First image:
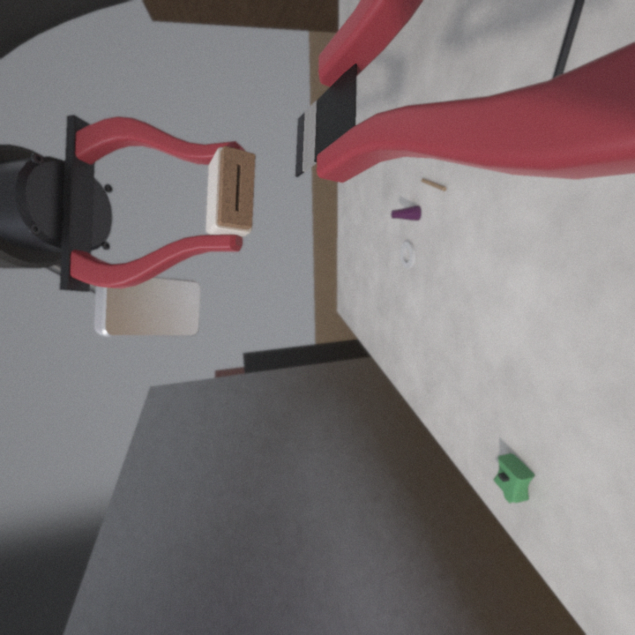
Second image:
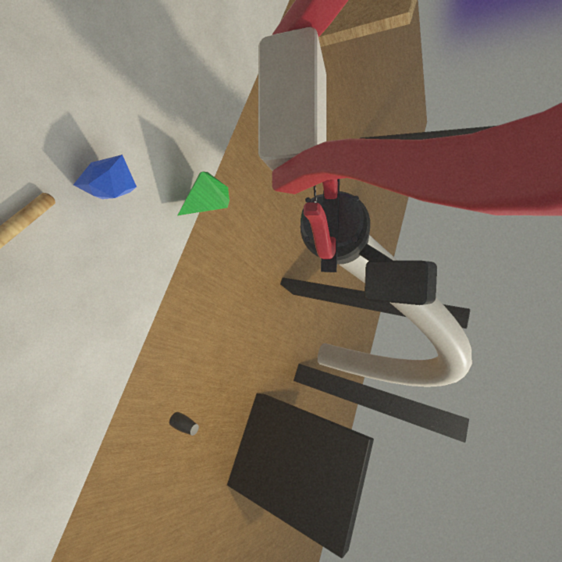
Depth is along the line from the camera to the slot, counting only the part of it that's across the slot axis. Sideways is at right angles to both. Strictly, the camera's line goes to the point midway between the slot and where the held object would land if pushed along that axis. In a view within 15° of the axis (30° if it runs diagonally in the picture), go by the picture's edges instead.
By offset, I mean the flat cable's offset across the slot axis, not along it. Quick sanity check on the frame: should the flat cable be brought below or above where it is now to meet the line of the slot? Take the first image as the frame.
Above

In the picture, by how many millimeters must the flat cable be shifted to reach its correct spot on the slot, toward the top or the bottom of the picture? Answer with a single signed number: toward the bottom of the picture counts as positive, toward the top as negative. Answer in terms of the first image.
-1.7 mm

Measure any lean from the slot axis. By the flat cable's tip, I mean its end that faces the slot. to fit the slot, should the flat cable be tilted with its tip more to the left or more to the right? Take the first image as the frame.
right

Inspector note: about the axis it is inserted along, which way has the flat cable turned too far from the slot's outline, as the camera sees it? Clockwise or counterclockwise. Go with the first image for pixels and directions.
clockwise

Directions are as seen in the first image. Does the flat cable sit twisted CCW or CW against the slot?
It sits twisted 3.7° CW.

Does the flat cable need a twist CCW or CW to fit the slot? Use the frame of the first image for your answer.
It needs a 3.7° twist CCW.

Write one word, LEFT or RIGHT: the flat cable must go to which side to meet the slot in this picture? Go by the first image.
LEFT

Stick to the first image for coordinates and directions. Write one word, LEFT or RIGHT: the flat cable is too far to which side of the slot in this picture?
RIGHT

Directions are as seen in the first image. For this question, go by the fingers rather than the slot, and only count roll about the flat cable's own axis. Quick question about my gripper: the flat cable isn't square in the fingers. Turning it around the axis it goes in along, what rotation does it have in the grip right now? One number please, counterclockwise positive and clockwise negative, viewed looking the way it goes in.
-6.1°

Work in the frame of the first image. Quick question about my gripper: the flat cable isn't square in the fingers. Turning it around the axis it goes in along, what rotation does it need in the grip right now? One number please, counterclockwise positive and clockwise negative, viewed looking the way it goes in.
6.1°

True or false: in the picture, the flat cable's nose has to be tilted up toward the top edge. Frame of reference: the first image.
True

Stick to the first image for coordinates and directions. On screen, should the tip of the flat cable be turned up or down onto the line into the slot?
up
